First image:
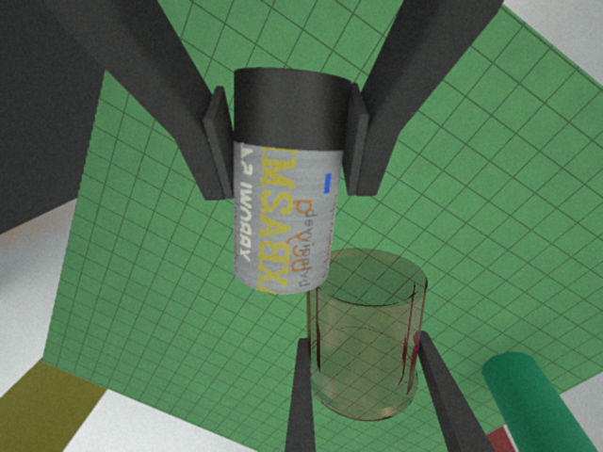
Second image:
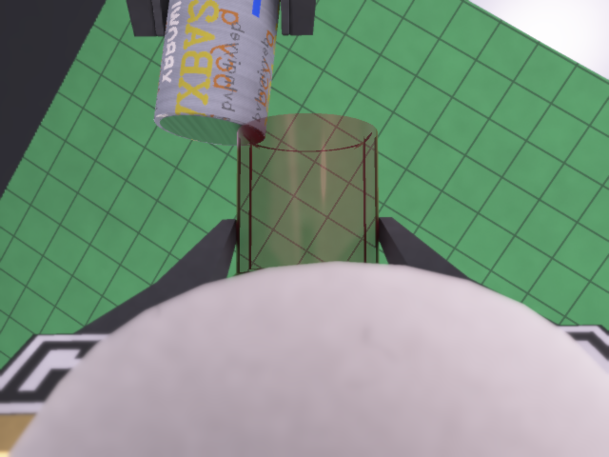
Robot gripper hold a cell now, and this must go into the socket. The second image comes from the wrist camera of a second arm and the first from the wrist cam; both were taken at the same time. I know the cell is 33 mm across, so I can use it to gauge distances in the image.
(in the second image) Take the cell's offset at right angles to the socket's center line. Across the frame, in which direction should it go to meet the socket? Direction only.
right
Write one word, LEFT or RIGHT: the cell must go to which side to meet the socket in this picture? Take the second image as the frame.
RIGHT
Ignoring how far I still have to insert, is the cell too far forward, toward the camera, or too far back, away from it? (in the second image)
It's too far back.
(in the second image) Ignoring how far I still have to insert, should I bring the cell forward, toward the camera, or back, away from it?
I should bring it forward.
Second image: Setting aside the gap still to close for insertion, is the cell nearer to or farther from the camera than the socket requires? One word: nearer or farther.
farther
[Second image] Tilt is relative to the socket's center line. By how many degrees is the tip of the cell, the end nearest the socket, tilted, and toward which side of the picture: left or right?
6° to the left
